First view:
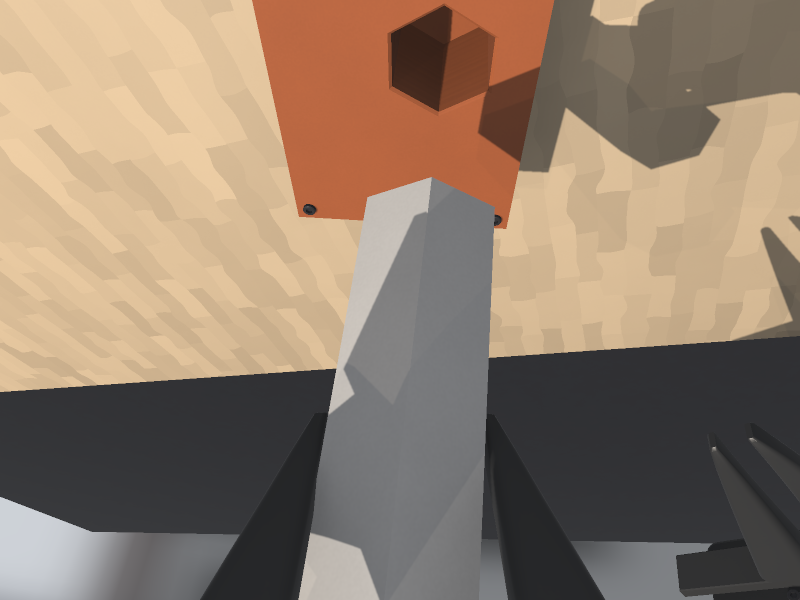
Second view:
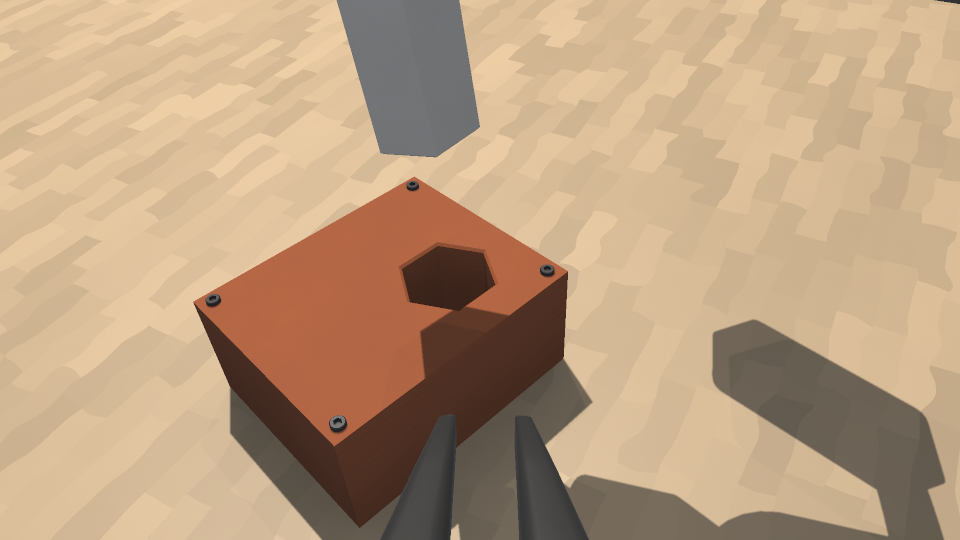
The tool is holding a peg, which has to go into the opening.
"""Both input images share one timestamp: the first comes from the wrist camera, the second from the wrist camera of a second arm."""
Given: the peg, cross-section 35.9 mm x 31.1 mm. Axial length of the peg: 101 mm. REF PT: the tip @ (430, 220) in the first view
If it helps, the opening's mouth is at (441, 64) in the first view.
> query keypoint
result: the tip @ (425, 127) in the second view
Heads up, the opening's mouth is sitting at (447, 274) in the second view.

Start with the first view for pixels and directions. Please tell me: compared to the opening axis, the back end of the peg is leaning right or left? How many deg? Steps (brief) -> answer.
Tip at (430, 220)
50 mm back along its center line: (409, 405)
If it were straight, that would be at (416, 396)
The difference has a component of 6.1 px left
At about 4.73 px/mm, that's 6.1 / 4.73 = 1.3 mm
Its back end leans asin(1.3 / 50) = 1° that way, so its tip points right
Answer: Left, 1°
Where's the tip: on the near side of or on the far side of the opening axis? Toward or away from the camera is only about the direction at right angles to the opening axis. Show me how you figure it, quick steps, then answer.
The first view: tip at (430, 220), opening at (441, 64)
The second view: tip at (425, 127), opening at (447, 274)
Let g be the gap along the axis, d the offset away from the first view's camera, and s the offset to the right in the first view
s ≈ 0.2 mm
In the first view it looks 37.3 mm out along the axis: 0.53 g + 0.85 d = 37.3
In the second view it looks 46.4 mm out along the axis: 0.73 g - 0.41 d - 0.54 s = 46.4
Solving: g = 65.4 mm, d = 3.1 mm
Answer: Far side
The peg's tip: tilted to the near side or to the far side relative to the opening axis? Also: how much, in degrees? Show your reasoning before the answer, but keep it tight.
If it were straight, the peg would be seen about 47° from end-on
It's seen about 53° from end-on
Its back end leans 53 - 47 = 6° to the far side, so its tip points to the near side
Answer: Near side, 6°
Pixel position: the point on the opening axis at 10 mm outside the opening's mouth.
(439, 83)
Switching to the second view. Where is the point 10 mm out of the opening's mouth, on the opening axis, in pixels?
(445, 254)
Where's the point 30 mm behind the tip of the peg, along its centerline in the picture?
(405, 39)
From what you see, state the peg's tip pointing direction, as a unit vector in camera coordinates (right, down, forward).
[0.14, 0.69, 0.71]
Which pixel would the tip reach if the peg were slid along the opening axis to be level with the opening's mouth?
(441, 279)
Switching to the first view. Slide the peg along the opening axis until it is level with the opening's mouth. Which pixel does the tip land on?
(441, 73)
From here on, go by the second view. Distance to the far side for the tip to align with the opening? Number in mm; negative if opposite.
2.0
